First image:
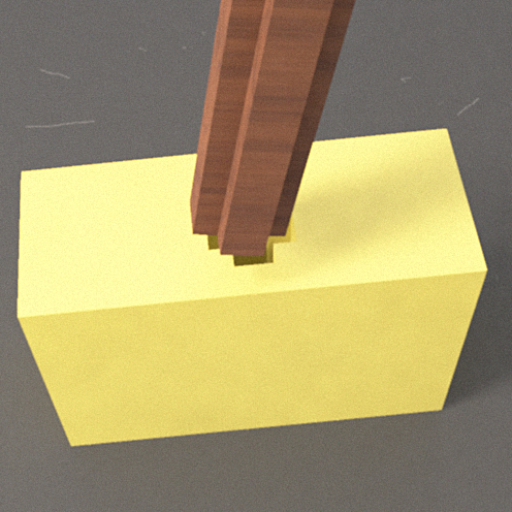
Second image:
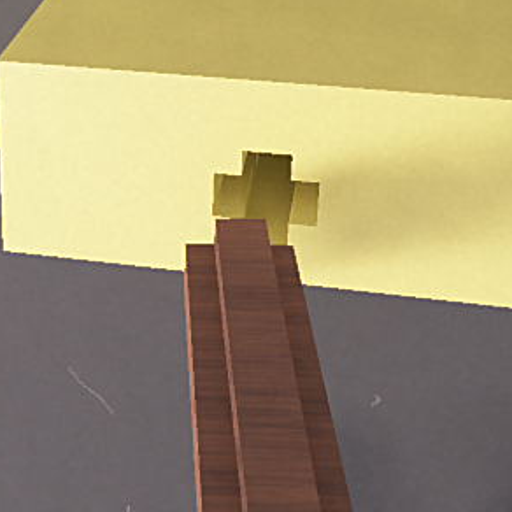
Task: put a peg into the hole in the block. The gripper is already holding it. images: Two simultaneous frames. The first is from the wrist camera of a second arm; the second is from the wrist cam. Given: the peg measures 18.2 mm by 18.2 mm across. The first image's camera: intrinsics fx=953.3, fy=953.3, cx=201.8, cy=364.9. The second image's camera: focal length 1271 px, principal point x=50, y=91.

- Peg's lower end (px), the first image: x=236, y=222
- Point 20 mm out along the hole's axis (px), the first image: x=248, y=163
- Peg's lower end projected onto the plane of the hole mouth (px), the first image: x=238, y=257

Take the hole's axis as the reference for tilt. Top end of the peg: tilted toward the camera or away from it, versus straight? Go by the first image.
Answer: Away

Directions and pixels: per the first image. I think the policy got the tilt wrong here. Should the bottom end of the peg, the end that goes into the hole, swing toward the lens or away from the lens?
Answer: away
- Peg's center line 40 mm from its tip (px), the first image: x=273, y=59
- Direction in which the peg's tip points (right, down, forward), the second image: [0.07, -0.38, 0.92]
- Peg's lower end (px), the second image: x=237, y=262
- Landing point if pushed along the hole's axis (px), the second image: x=244, y=231
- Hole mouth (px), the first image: x=250, y=229

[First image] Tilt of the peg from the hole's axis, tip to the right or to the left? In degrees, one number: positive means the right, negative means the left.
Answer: -10
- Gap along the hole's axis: 11.2 mm
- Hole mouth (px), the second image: x=265, y=199

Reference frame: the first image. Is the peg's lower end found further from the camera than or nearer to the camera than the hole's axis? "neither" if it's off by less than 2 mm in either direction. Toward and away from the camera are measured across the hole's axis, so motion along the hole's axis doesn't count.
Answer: Nearer

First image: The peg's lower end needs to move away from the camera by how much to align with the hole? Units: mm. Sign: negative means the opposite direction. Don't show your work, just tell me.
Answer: +7.0

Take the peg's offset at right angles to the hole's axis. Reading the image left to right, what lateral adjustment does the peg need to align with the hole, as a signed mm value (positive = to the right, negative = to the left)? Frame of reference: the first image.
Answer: +2.8 mm

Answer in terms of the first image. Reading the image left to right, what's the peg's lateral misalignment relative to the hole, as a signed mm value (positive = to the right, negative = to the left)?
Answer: -2.8 mm
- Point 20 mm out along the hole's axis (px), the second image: x=253, y=256
